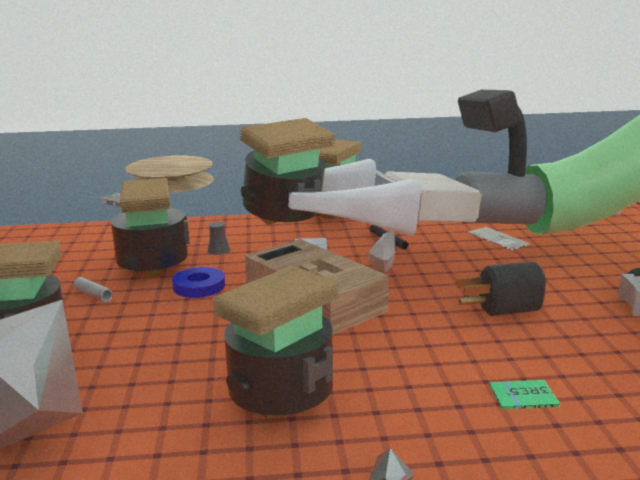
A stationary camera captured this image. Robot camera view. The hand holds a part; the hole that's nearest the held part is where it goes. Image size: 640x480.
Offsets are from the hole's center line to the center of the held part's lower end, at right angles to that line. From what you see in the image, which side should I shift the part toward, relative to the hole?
The left
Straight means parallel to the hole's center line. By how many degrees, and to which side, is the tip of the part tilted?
7° to the left
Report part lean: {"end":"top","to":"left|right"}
{"end":"top","to":"right"}
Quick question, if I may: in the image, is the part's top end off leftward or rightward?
It is off 7° rightward.
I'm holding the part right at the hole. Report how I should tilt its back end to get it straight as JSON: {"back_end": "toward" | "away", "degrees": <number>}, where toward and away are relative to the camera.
{"back_end": "away", "degrees": 9}
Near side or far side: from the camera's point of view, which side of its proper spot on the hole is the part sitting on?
Far side
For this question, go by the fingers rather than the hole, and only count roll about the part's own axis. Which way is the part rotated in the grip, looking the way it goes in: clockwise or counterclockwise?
counterclockwise
